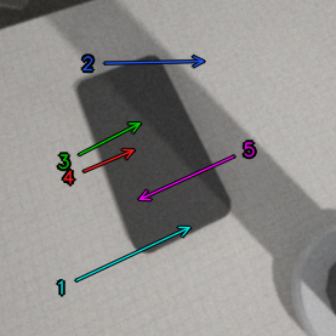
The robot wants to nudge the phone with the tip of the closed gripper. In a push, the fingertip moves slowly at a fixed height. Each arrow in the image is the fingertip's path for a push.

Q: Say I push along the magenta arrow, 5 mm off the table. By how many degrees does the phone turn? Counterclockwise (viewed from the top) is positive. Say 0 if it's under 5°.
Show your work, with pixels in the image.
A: The push goes from (233, 156) to (139, 199).
In the image, it goes mostly left.
The center of mass is at (149, 143).
The push's line passes below the center of mass.
Pushing left, below the center of mass, turns it clockwise.
Answer: -37
